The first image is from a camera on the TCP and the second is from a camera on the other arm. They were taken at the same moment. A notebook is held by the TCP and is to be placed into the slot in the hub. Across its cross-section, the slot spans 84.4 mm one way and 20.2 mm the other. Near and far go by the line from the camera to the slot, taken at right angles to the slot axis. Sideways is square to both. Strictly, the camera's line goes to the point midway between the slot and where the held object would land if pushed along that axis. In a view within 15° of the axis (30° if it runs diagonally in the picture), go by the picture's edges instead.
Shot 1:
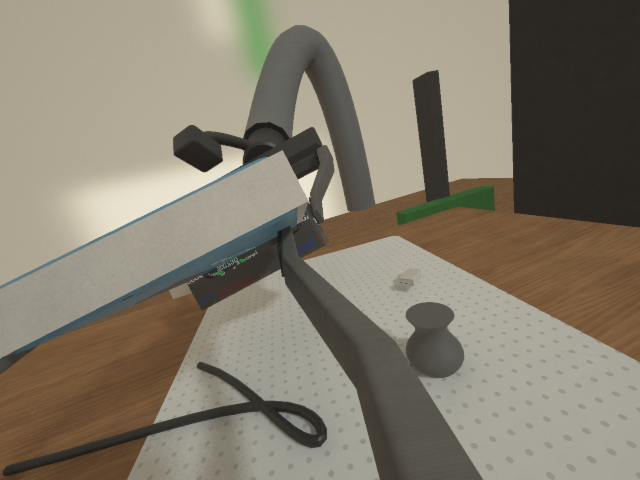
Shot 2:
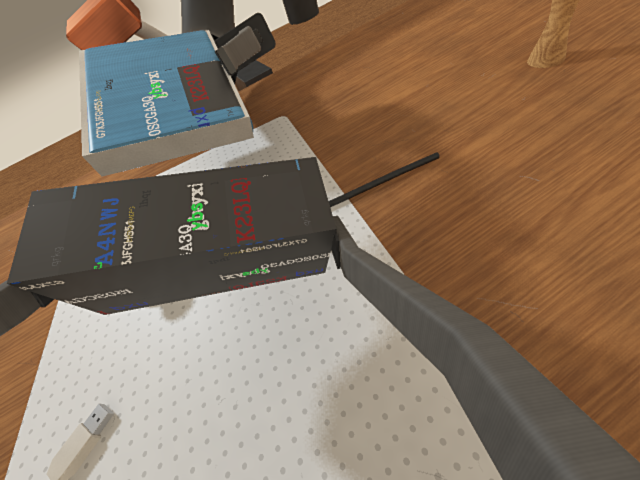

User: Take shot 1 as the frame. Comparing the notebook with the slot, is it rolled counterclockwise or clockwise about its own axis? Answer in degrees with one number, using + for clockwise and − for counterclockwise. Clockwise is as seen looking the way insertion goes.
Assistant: 1
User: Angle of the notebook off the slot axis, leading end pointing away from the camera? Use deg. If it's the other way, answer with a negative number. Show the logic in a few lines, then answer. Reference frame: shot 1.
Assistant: Leading end at (234, 242)
50 mm back along its center line: (206, 245)
If it were straight, that would be at (182, 250)
The difference has a component of 22.9 px towards the camera
At about 2.37 px/mm, that's 22.9 / 2.37 = 9.7 mm
Its back end leans asin(9.7 / 50) = 11° that way, so its leading end points away from the camera
Answer: 11
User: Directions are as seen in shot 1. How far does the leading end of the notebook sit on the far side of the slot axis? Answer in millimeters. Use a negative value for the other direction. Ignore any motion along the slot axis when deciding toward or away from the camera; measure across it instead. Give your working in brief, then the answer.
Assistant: Shot 1: leading end at (234, 242), slot at (247, 243)
Shot 2: leading end at (178, 145), slot at (193, 200)
Let g be the gap along the axis, d the offset away from shot 1's camera, and s the offset downward in shot 1
s ≈ -1.6 mm
In shot 1 it looks 6.9 mm out along the axis: 0.36 g + 0.93 d + 0.01 s = 6.9
In shot 2 it looks 27.4 mm out along the axis: 0.81 g + 0.35 d - 0.47 s = 27.4
Solving: g = 35.6 mm, d = -6.4 mm
Answer: -6.4
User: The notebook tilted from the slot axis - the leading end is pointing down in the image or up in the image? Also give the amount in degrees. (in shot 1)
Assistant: 0 degrees
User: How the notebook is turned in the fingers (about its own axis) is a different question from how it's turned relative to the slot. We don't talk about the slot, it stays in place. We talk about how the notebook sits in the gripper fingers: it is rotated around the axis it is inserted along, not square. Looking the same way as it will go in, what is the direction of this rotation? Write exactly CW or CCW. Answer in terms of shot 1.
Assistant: CCW
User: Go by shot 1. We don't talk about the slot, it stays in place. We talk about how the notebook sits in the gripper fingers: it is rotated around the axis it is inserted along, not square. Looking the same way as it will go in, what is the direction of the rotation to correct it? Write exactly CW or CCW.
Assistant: CW
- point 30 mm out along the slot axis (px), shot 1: (229, 246)
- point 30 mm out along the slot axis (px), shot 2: (191, 151)
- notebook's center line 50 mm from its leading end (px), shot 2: (163, 90)
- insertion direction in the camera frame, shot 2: [0.22, 0.88, -0.42]
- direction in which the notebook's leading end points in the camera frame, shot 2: [0.40, 0.81, -0.44]
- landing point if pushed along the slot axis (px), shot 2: (178, 203)
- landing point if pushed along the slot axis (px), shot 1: (255, 239)
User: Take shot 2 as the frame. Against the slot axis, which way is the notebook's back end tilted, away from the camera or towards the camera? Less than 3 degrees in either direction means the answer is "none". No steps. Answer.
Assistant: away
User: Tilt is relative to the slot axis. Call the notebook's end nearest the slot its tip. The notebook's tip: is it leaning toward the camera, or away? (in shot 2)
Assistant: toward
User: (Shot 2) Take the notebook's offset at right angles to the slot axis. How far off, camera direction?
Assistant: 2.8 mm too far from the camera.
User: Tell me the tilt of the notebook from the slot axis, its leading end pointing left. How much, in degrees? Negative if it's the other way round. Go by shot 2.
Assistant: -9
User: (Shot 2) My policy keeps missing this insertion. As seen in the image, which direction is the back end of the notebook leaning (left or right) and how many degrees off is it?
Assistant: Left, 9 degrees
